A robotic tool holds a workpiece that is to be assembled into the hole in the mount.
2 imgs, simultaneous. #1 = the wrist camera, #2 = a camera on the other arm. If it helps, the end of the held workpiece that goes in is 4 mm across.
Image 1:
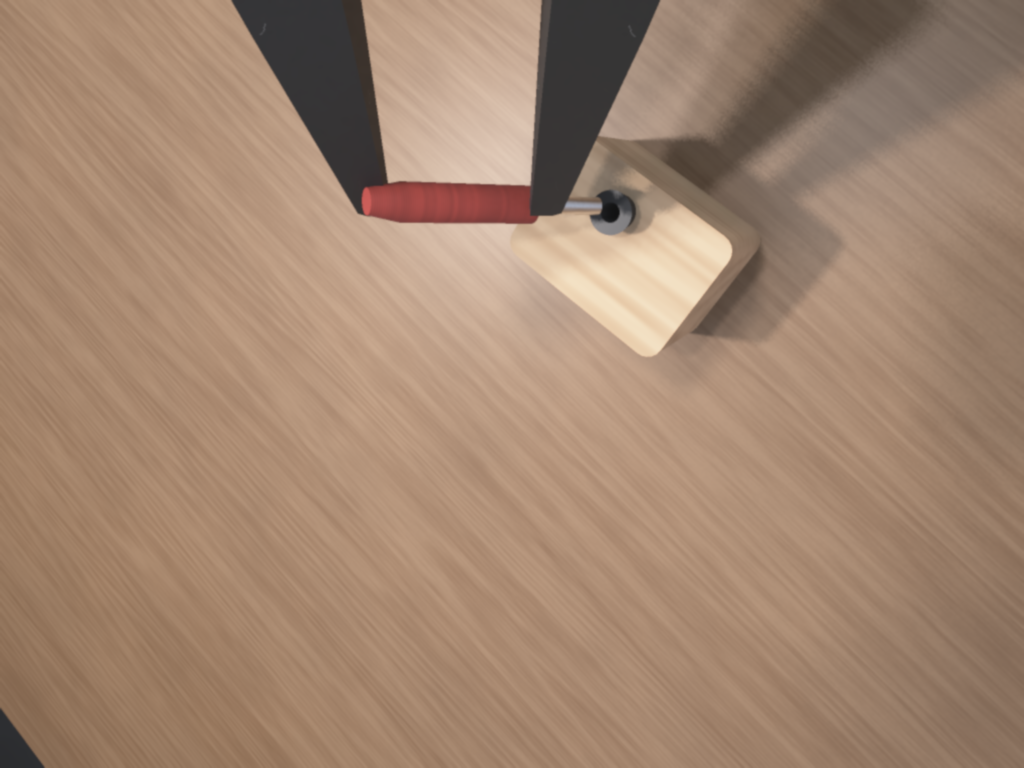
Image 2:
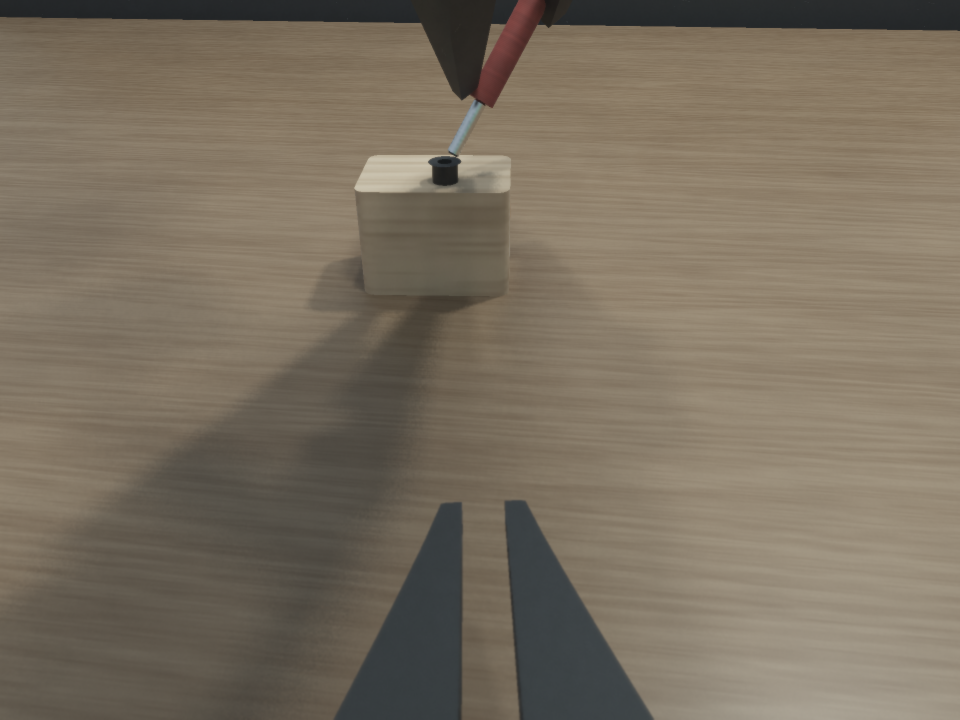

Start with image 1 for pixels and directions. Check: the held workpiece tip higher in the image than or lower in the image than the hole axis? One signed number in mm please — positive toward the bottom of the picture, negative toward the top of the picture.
-2

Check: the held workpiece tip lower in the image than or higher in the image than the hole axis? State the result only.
higher

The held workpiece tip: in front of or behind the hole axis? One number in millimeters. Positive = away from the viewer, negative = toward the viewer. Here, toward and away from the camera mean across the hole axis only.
2

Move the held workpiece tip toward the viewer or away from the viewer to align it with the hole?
toward

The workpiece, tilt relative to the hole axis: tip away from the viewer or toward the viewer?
toward

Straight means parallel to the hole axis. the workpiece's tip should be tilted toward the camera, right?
no
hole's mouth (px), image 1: x=610, y=212
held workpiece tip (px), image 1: x=599, y=206
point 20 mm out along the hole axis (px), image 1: x=577, y=215
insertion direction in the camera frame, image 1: [0.45, -0.22, 0.86]
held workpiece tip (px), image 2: x=452, y=154
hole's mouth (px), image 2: x=444, y=161
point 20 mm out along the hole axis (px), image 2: x=442, y=95
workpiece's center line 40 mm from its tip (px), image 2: x=517, y=33
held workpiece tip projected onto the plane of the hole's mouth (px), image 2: x=452, y=161
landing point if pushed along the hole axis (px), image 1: x=602, y=205

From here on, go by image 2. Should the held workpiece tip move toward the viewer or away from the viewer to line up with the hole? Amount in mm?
0 mm
